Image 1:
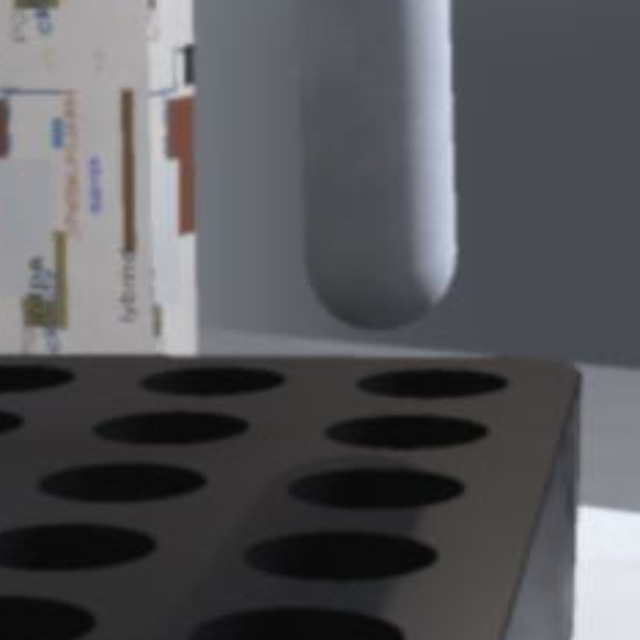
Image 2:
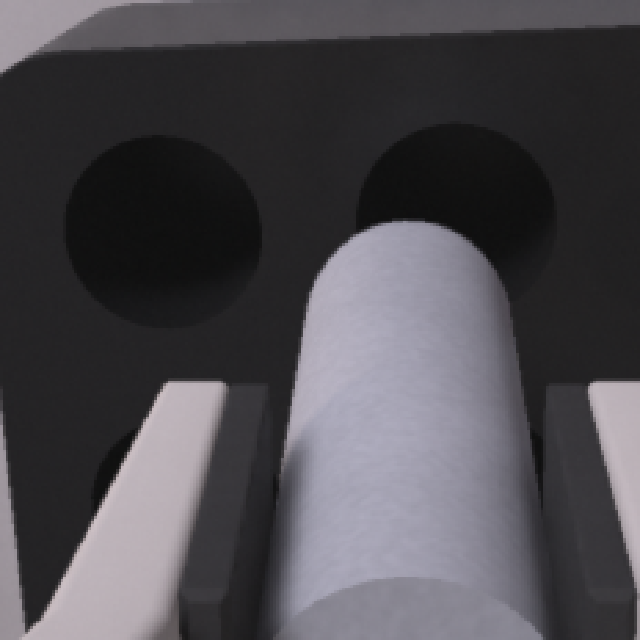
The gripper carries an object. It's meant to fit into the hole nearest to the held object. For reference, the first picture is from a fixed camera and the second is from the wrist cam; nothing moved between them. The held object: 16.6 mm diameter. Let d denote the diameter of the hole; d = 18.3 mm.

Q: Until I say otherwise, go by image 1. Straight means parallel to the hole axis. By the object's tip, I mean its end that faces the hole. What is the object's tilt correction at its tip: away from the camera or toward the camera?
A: The tip needs 3° toward the camera.
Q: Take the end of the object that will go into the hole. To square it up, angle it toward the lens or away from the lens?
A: Toward the lens
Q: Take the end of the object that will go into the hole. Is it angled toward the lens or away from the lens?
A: Away from the lens
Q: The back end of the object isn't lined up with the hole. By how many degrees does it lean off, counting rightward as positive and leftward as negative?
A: -3°
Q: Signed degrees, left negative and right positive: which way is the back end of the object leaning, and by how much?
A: -3°
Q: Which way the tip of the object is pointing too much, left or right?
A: It points too much to the right.
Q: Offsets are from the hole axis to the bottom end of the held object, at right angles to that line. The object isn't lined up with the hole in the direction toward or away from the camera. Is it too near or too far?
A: Too far
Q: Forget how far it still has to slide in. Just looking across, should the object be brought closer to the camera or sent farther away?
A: closer
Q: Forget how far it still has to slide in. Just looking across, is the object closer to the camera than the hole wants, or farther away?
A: farther away
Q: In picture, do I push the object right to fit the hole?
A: Yes
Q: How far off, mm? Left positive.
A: 3 mm
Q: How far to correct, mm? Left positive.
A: -3 mm
